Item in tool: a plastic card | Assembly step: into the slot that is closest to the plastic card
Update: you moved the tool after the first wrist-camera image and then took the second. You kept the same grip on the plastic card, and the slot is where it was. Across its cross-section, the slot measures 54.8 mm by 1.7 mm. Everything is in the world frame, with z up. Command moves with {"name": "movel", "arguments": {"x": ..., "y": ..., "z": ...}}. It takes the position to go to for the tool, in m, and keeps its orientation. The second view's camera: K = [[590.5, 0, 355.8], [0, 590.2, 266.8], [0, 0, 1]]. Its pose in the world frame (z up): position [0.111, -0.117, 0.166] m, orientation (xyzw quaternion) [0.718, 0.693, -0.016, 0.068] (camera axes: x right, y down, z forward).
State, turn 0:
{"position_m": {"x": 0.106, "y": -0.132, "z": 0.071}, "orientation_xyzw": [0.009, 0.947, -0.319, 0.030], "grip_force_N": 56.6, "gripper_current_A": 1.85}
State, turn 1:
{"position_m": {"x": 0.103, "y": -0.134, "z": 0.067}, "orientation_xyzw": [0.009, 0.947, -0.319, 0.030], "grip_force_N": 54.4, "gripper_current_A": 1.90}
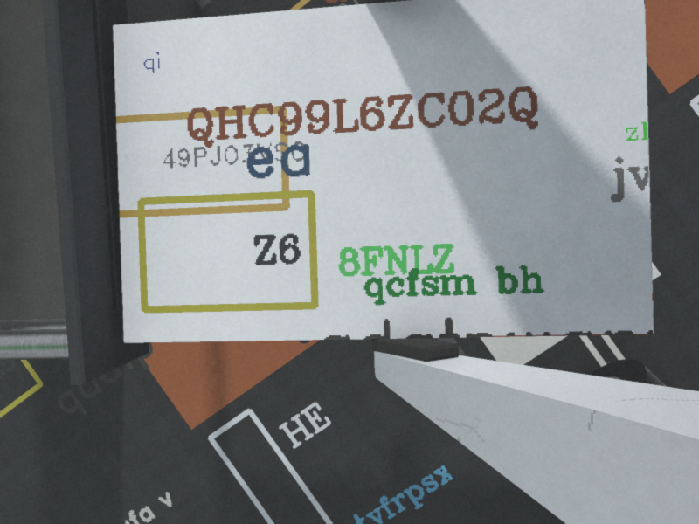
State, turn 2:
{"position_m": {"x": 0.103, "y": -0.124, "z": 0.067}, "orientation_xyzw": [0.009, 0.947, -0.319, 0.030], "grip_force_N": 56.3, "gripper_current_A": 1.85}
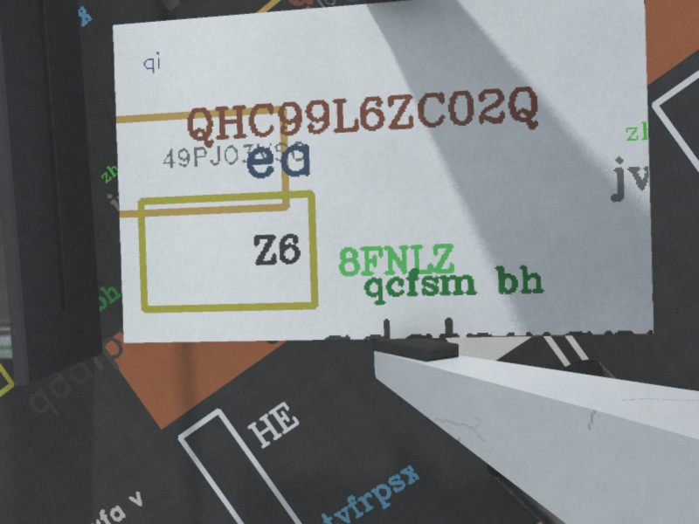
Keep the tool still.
{"name": "movel", "arguments": {"x": 0.103, "y": -0.124, "z": 0.067}}
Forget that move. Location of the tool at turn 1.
{"x": 0.103, "y": -0.134, "z": 0.067}
